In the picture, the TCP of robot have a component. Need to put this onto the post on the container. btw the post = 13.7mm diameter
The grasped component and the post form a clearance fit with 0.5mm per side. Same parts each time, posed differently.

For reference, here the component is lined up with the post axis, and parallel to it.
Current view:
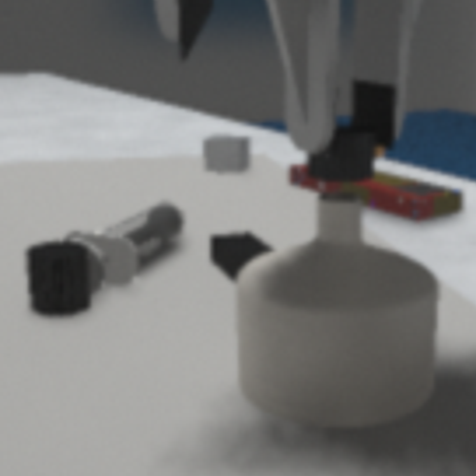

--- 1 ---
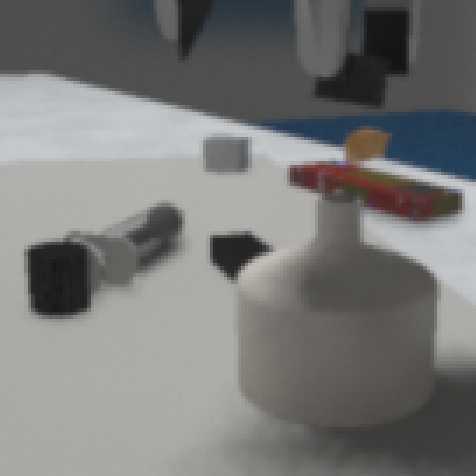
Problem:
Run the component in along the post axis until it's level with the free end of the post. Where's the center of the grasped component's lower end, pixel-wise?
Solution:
(345, 198)
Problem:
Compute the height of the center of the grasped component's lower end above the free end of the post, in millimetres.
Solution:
28 mm

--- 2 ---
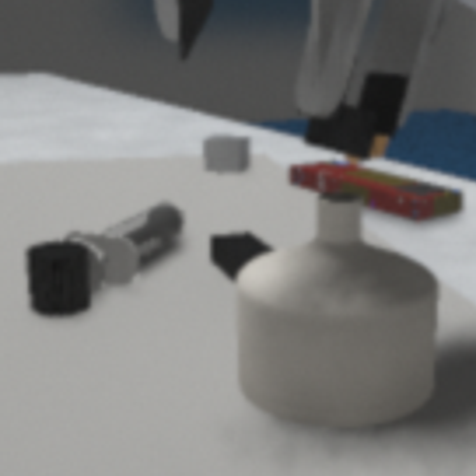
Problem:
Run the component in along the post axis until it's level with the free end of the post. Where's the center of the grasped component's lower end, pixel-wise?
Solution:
(334, 195)
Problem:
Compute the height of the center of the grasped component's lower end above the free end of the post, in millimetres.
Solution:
13 mm

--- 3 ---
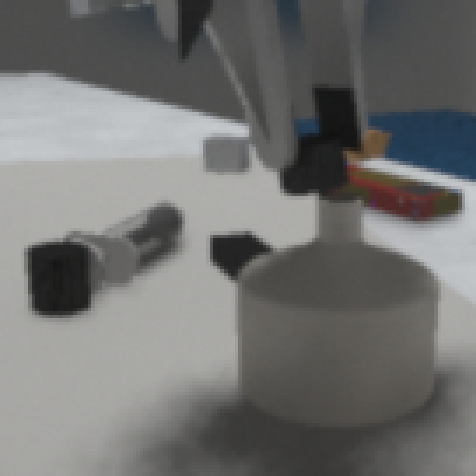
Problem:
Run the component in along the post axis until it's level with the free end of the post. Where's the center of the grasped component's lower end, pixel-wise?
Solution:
(315, 197)
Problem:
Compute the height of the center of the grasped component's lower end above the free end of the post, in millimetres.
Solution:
4 mm

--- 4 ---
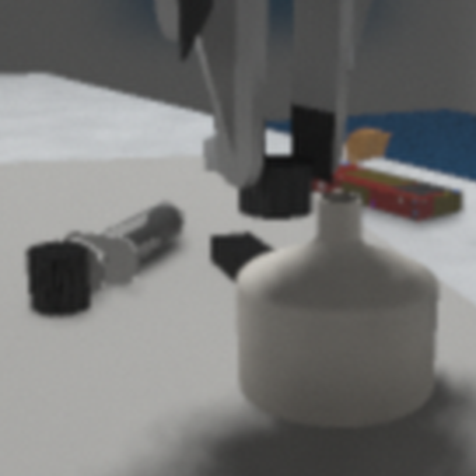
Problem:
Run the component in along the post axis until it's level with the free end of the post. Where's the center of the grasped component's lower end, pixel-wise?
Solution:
(275, 213)
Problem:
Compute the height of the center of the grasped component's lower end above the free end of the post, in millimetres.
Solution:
1 mm

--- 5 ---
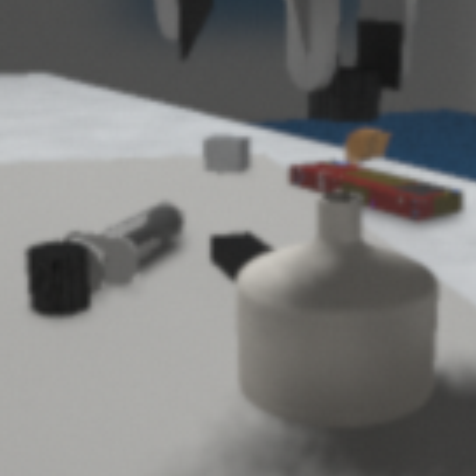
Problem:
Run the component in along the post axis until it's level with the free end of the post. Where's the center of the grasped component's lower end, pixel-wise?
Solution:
(341, 203)
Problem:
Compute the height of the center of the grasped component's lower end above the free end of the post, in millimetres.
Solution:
25 mm

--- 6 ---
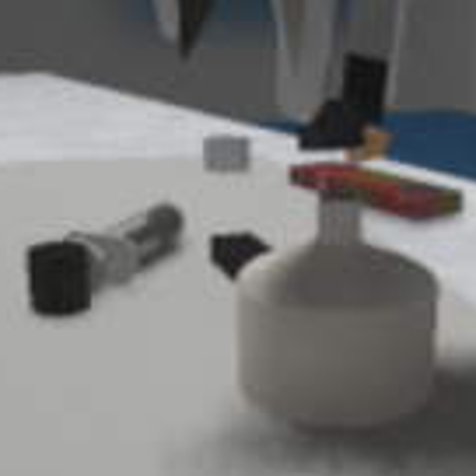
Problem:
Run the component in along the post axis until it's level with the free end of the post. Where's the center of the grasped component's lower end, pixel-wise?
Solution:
(330, 195)
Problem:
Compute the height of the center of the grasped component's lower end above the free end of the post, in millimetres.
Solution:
14 mm

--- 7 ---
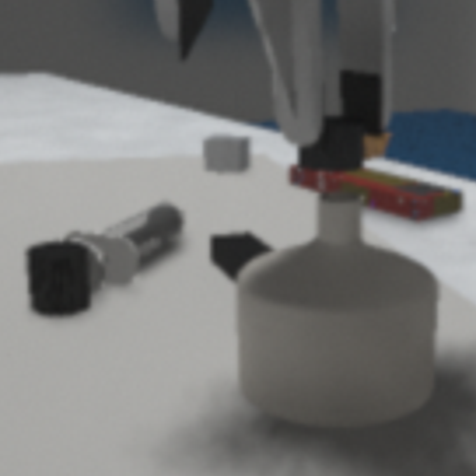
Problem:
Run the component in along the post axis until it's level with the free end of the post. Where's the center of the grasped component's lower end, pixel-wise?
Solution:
(329, 192)
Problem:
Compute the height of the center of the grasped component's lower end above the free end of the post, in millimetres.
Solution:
8 mm
